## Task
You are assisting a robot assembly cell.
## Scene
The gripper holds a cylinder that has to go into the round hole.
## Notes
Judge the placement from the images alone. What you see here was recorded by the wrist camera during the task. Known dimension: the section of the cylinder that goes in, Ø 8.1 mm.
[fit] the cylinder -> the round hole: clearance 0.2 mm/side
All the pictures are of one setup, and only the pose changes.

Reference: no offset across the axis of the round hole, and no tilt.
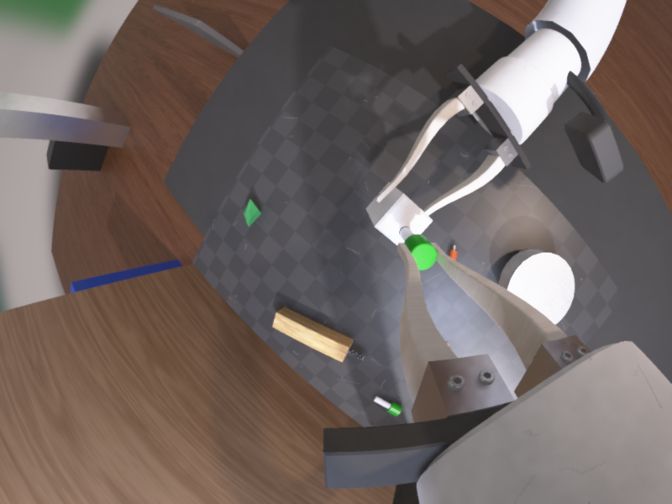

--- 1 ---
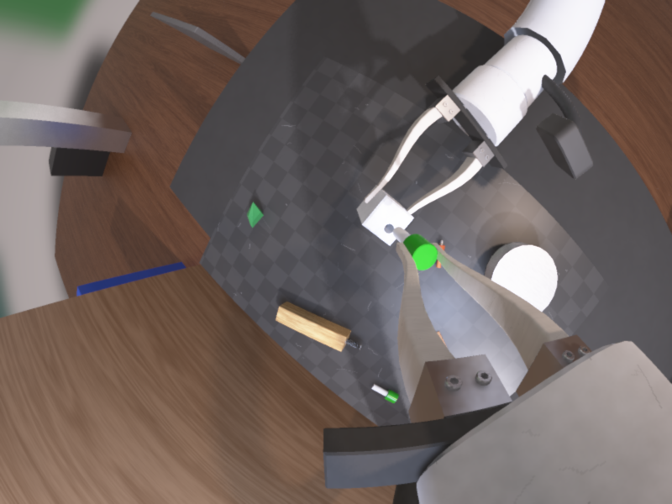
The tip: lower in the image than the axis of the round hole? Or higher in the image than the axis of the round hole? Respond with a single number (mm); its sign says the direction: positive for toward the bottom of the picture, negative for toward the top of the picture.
-7
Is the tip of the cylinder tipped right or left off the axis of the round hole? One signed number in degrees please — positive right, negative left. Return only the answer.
-9
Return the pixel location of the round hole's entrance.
(389, 228)
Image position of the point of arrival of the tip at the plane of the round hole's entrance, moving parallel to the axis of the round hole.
(389, 219)

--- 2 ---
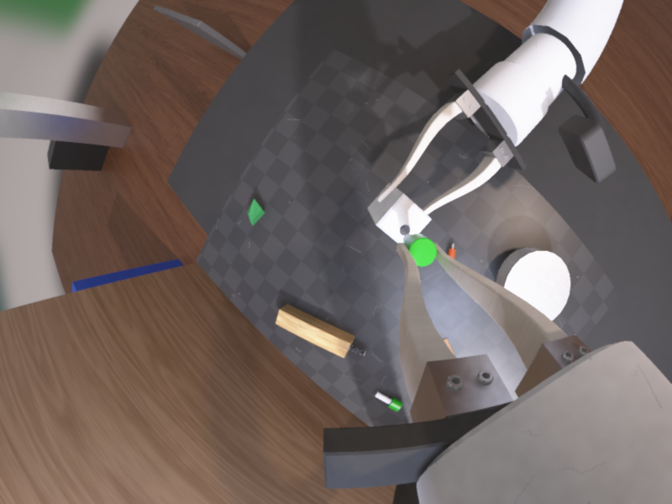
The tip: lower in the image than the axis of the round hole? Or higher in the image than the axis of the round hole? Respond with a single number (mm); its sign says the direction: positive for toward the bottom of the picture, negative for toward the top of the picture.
3
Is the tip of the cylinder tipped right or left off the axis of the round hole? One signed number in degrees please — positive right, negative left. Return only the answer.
5
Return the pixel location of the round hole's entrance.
(404, 230)
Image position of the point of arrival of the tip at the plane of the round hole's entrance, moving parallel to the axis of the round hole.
(404, 234)

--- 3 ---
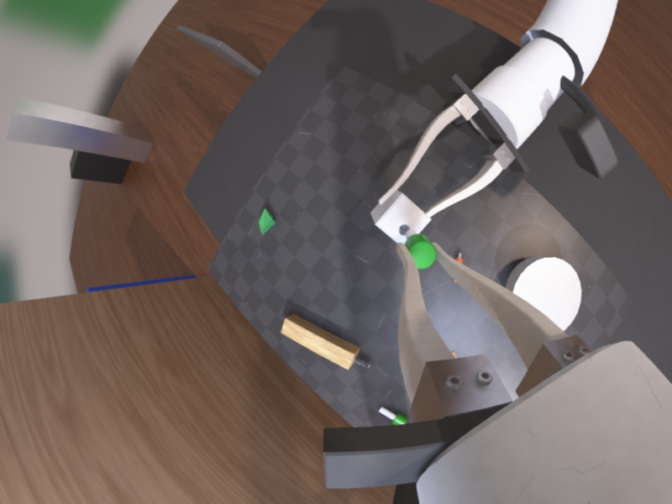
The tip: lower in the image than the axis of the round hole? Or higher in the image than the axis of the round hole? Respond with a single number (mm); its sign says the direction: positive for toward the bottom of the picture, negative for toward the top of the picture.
1
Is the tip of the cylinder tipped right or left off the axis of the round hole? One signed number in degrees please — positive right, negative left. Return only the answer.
3
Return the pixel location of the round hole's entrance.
(404, 230)
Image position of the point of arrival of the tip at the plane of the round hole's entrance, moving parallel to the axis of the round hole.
(407, 231)

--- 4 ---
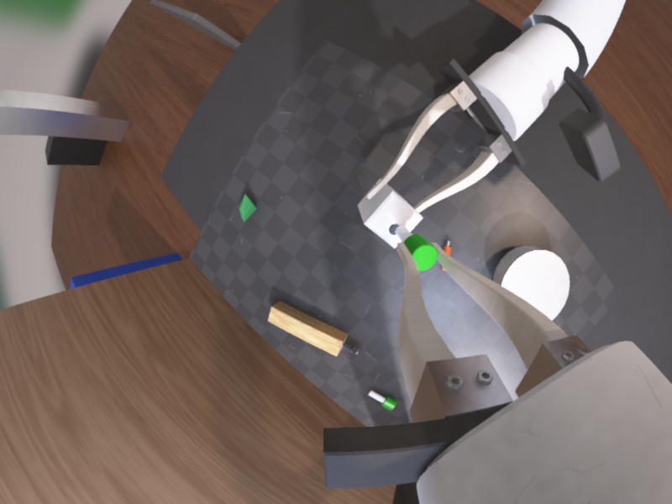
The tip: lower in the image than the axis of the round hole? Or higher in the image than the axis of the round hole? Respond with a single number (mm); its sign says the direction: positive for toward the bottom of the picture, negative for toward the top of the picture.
0
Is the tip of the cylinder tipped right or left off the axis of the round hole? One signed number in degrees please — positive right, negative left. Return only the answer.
-6
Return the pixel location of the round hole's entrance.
(394, 229)
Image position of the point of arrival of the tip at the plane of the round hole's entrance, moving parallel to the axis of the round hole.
(399, 229)

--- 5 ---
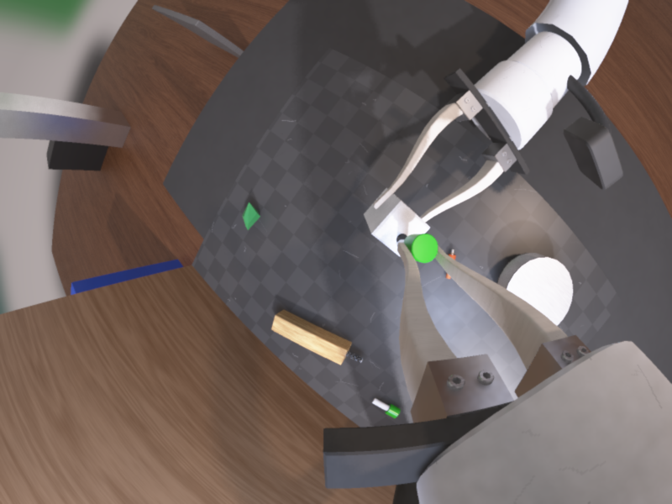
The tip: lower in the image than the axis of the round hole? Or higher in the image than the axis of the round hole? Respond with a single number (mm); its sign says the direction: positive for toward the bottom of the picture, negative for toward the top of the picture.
4
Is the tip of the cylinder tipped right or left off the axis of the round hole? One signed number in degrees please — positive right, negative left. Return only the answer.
-4
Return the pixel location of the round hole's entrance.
(402, 239)
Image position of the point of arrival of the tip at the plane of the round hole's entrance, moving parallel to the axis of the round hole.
(401, 244)

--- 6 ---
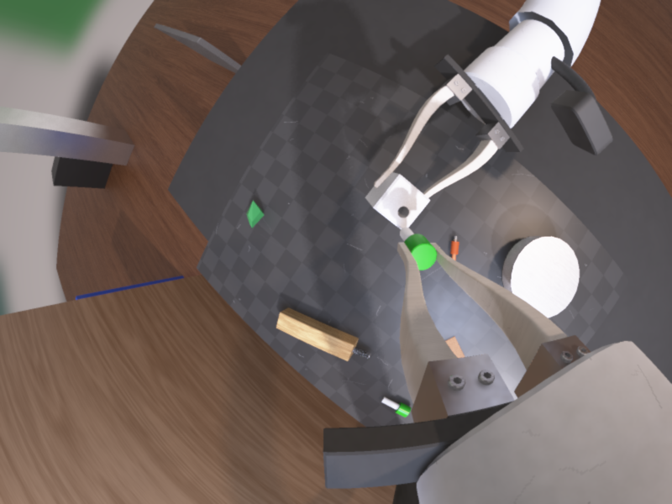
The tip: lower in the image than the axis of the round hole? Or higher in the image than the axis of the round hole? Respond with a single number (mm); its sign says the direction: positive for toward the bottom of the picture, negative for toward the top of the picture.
13
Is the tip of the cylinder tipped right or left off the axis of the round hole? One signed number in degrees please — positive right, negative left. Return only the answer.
0
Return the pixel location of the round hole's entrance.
(403, 212)
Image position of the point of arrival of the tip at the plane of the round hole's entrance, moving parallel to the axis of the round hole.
(402, 229)

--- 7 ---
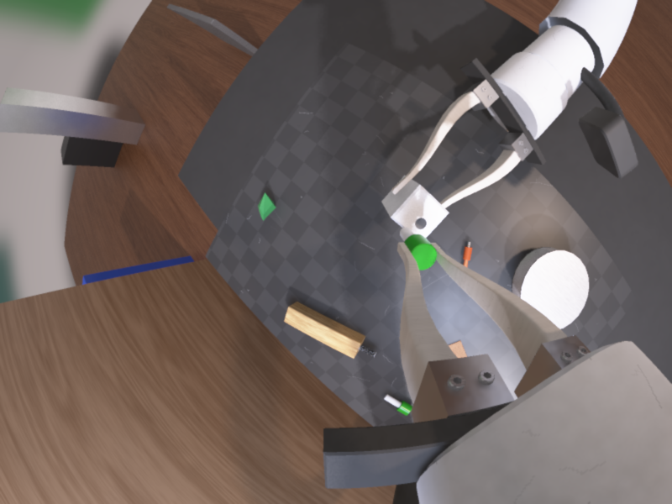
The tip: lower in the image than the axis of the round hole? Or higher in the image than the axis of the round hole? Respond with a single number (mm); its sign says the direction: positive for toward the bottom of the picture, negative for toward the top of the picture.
7
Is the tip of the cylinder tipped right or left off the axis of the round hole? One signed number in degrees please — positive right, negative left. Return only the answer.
-3
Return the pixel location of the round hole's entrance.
(420, 223)
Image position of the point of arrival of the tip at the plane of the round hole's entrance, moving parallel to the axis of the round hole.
(405, 232)
